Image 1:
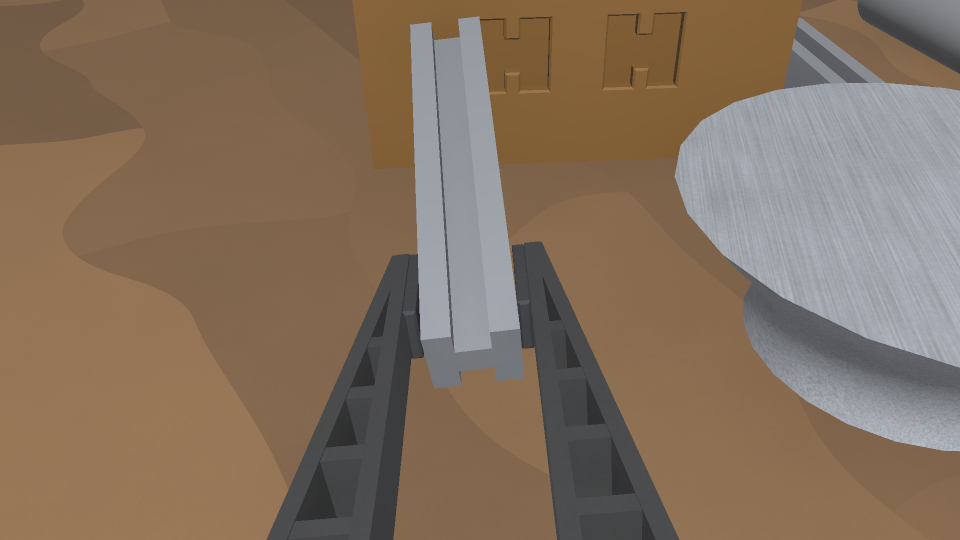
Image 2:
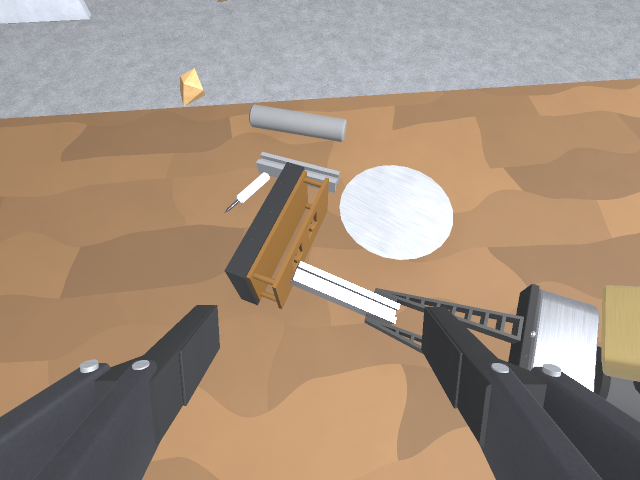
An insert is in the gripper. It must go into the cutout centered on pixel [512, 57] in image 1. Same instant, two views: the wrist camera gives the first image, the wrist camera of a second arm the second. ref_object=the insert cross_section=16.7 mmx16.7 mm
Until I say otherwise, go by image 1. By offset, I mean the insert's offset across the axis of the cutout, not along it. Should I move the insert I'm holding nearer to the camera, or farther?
I should move it farther.
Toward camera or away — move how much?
5 mm away from the camera.
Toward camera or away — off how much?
5 mm toward the camera.
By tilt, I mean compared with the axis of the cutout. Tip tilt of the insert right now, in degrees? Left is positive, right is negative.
+2°
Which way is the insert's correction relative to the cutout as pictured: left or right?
Right
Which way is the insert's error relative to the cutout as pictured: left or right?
Left
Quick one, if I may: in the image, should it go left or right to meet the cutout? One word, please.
right
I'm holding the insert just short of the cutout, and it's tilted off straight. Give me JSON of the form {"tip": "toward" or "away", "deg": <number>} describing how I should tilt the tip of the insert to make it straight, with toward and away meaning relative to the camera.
{"tip": "away", "deg": 15}
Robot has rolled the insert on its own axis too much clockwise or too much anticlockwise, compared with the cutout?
anticlockwise
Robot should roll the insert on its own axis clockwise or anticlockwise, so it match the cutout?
clockwise
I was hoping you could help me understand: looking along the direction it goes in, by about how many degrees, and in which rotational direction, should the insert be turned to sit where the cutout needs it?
4° clockwise
